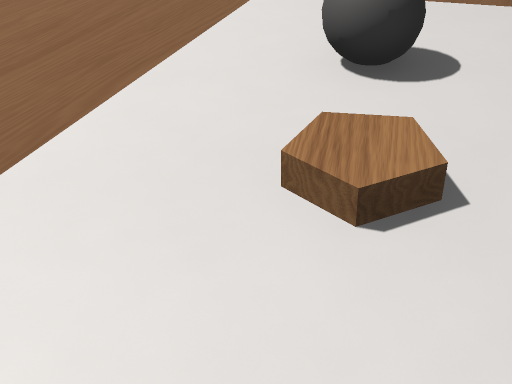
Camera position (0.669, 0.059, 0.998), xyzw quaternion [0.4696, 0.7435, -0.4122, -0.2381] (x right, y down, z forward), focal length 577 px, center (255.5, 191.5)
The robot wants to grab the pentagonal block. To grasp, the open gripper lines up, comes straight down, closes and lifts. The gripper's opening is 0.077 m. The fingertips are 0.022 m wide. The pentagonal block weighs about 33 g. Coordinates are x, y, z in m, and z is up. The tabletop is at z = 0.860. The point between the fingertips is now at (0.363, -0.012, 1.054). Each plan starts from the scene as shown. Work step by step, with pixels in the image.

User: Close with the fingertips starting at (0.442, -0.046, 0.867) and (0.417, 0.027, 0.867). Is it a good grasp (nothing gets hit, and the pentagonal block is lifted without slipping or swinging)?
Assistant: Open fingertips: (280, 135) and (443, 140)
Their height above the table: 0.007 m
Way in: clear.
The fingers overlap it by 0.012 m from their tips.
Width at the pads: 0.049 m
Once gripped, the pads press on it about 20° from head-on.
Weight: about 33 g
Center of mass: (362, 161), 0.025 m horizontally from the middle of where it's gripped
The pads can hold that.
Answer: Yes

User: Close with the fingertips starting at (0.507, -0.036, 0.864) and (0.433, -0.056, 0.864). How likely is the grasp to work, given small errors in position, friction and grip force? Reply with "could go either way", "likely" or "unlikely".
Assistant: Open fingertips: (234, 216) and (270, 129)
Their height above the table: 0.004 m
Way in: clear.
Between the pads: nothing. They close 0.003 m to the side of it.
Answer: unlikely
